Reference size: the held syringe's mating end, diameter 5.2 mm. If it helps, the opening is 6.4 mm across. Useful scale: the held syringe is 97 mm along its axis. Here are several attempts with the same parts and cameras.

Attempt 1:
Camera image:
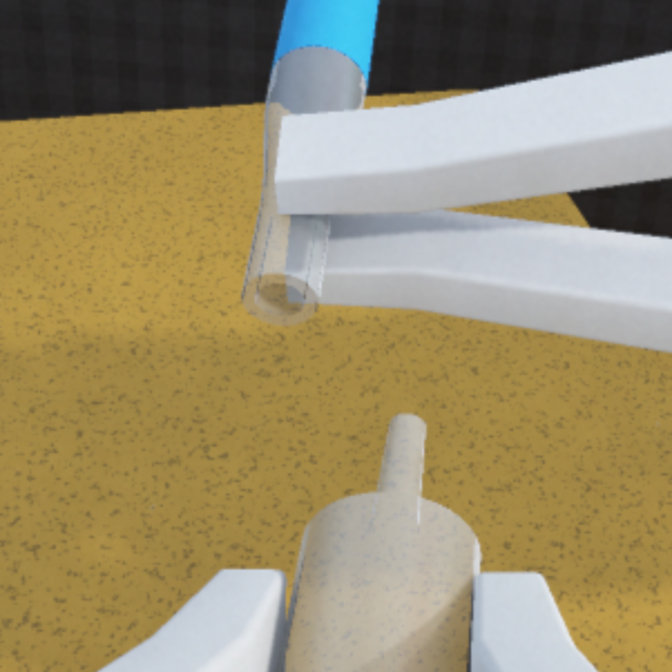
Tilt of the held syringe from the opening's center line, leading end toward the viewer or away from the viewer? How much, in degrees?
6 deg away
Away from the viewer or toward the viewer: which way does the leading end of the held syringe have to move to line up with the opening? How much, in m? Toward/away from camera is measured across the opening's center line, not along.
0.0077 m away

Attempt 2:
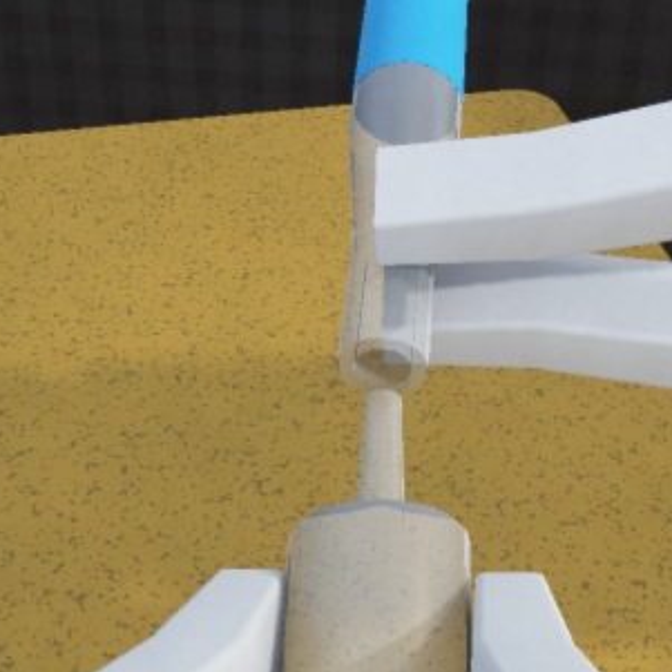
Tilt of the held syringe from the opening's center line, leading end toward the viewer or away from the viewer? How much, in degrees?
4 deg toward
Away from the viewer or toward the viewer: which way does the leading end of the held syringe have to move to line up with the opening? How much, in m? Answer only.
0.0041 m toward

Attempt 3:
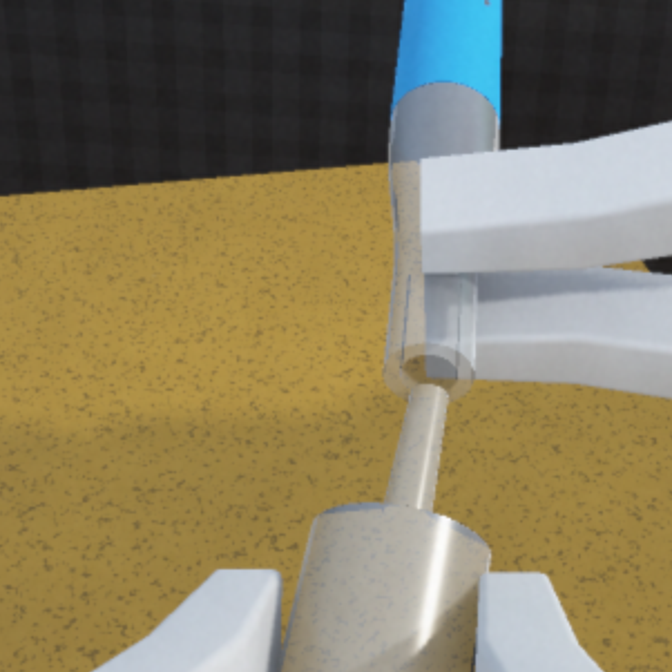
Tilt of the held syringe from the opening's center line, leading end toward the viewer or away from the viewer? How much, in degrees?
13 deg toward
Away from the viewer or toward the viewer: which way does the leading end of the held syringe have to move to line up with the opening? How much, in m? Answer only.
0.0023 m toward

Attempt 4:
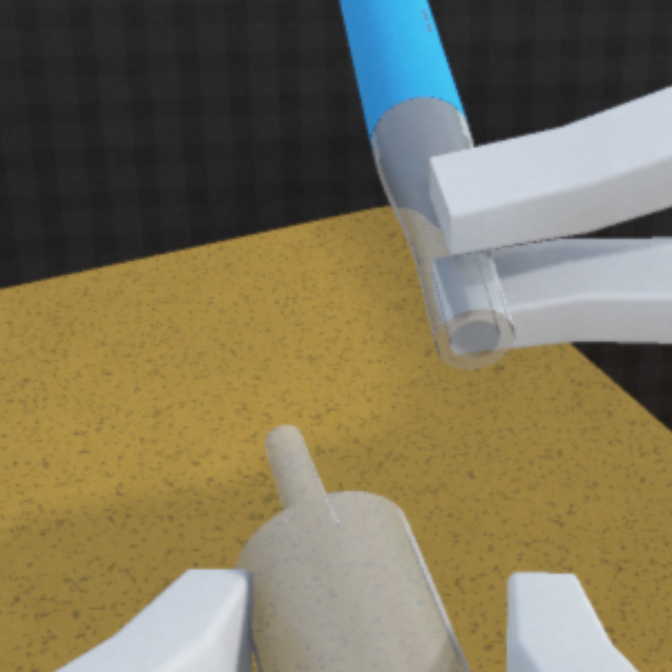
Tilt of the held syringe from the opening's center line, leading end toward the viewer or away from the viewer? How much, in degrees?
1 deg toward
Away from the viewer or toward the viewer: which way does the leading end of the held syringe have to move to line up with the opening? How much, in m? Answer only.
0.0024 m away
